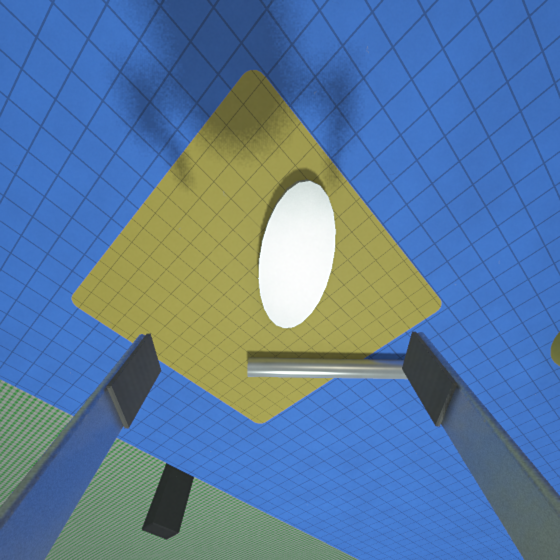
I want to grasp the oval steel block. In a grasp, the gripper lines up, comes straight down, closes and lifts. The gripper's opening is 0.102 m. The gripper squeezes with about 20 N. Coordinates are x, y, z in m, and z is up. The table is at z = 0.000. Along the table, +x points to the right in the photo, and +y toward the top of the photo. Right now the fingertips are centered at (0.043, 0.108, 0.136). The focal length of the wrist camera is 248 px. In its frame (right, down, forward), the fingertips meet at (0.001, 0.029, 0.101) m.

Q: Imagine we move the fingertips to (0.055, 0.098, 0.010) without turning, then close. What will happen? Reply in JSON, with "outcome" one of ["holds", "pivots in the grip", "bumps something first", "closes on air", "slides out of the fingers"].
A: {"outcome": "holds"}

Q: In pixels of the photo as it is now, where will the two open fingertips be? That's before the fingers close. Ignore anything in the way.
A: (236, 261) and (351, 260)

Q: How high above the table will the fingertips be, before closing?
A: 0.010 m
